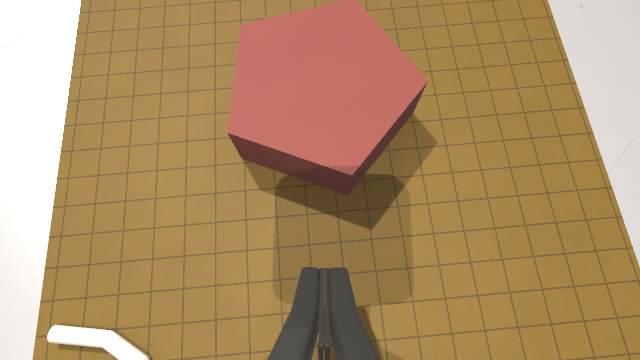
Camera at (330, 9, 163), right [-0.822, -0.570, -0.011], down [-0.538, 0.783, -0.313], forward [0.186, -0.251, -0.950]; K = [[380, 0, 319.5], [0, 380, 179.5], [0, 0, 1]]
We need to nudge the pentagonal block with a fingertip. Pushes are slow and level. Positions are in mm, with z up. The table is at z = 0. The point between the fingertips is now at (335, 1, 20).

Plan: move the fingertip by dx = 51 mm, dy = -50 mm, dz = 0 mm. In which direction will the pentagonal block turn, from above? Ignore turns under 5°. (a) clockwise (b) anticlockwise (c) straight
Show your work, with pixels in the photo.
The push goes from (324, 279) to (291, 108).
In the photo, it goes mostly up.
The center of mass is at (320, 95). Projected to the push's height, it's at (320, 88).
The push's line passes left of the center of mass.
Pushing up, left of the center of mass, turns it clockwise.
Answer: a
